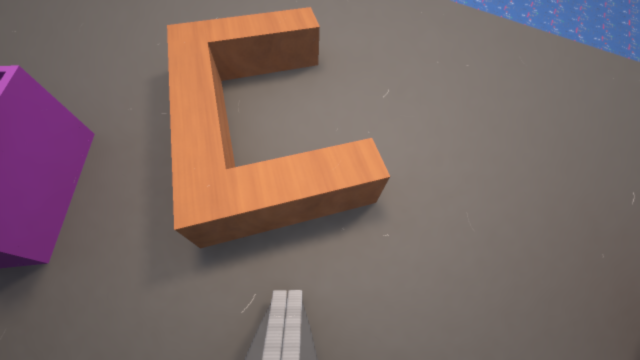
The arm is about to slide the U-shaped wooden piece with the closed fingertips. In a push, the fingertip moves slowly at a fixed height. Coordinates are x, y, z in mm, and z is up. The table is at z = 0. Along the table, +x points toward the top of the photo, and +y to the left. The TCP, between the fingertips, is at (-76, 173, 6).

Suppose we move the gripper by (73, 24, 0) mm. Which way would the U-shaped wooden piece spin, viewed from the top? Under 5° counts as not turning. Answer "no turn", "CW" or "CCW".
no turn
